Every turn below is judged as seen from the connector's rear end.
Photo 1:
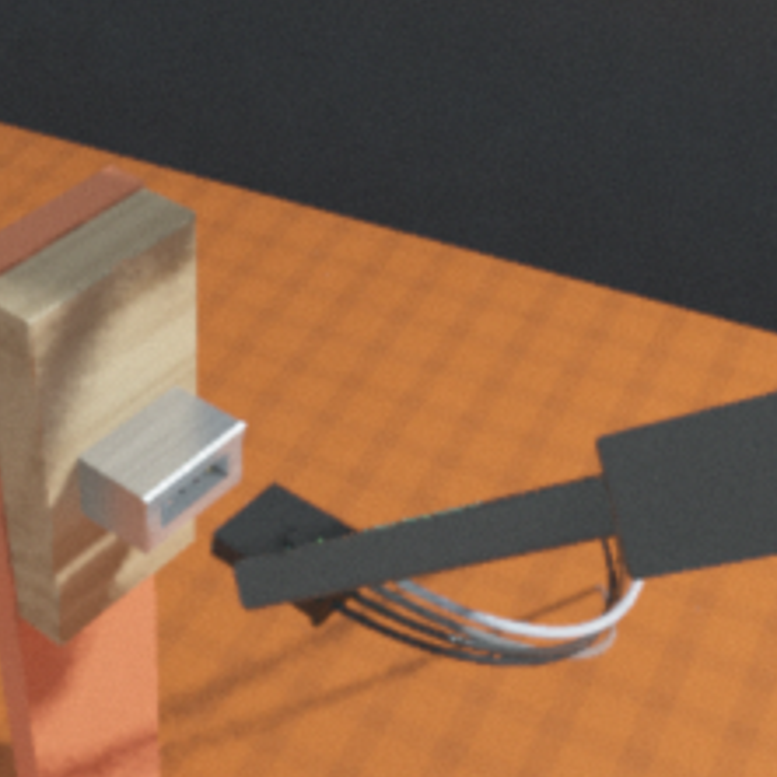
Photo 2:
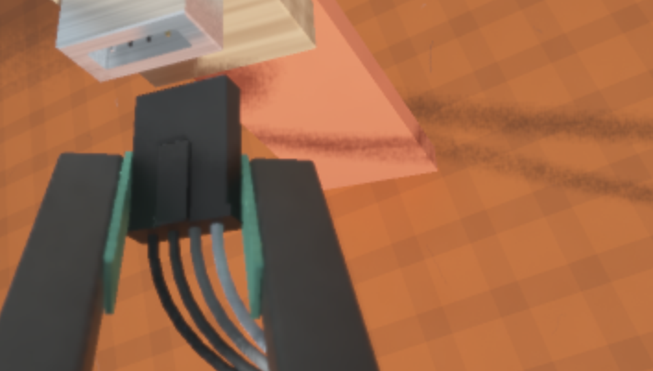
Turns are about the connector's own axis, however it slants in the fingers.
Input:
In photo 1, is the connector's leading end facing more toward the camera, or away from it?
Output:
Away
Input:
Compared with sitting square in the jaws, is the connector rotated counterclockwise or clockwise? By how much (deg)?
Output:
29 deg counterclockwise
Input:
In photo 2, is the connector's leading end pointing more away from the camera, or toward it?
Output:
Away
